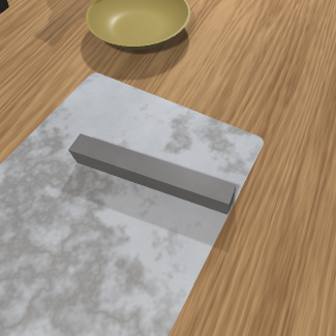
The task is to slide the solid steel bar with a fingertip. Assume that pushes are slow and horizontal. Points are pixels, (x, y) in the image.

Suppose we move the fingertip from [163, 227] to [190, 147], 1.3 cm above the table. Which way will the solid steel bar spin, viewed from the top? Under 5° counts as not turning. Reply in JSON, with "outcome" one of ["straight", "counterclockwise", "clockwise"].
{"outcome": "counterclockwise"}
